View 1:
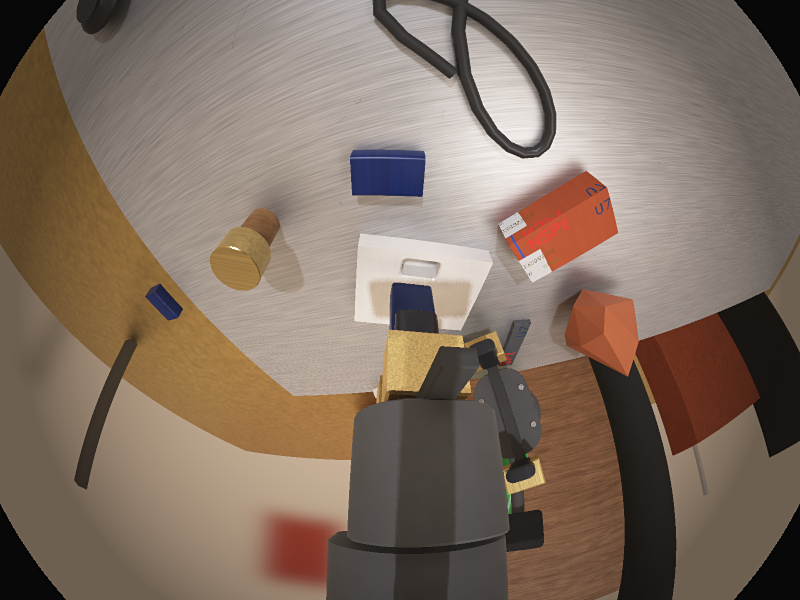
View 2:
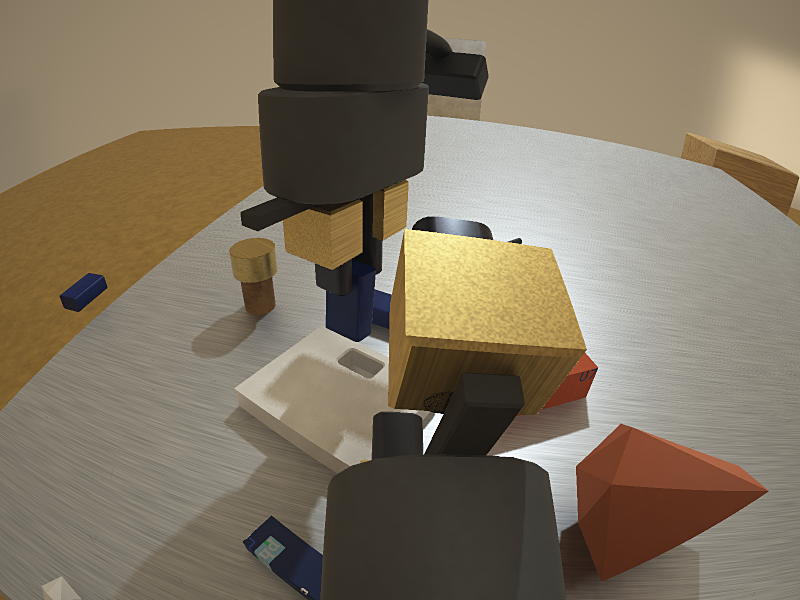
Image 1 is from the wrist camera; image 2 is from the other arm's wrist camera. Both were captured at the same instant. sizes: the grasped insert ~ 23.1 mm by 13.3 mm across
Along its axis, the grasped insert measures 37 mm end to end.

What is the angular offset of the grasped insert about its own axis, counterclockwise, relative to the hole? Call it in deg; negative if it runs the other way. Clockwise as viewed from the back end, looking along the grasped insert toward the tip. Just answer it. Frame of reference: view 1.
0.0

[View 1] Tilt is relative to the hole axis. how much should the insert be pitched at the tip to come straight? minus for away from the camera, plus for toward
+5.7°

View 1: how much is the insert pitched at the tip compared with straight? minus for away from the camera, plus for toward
-5.7°

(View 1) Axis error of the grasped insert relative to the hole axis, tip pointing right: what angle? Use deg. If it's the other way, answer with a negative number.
-1.1
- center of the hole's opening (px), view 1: (420, 269)
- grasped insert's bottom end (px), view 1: (410, 292)
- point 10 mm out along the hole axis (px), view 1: (421, 280)
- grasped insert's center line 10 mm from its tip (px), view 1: (411, 304)
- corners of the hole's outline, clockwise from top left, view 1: (403, 258), (441, 263), (436, 279), (400, 275)
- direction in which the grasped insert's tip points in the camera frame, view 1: [-0.01, -0.65, 0.76]
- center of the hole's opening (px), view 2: (360, 362)
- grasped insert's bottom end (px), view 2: (348, 329)
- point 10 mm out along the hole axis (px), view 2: (360, 348)
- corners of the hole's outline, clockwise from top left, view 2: (335, 360), (351, 347), (385, 364), (370, 378)
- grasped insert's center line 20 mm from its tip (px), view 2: (349, 296)
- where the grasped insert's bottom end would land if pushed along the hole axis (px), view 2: (349, 359)
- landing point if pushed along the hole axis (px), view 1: (409, 270)

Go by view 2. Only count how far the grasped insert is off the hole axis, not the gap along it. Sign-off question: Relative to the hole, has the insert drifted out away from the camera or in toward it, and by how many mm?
Out away from the camera, 3.3 mm
